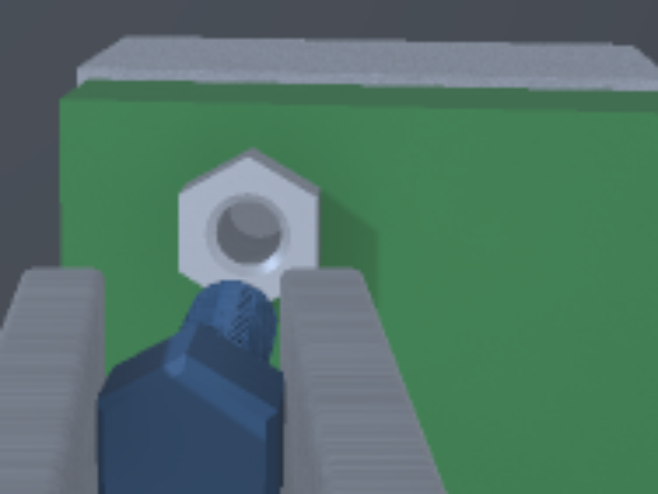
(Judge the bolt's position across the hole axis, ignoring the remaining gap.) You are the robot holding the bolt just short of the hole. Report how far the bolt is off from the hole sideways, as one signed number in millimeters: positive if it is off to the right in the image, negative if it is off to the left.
+4.9 mm
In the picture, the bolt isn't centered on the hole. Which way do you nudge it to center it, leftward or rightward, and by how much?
Leftward, 4.9 mm
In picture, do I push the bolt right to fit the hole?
No
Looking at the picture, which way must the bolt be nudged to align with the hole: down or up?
Down
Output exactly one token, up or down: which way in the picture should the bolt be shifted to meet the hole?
down
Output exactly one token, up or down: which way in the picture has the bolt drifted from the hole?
up
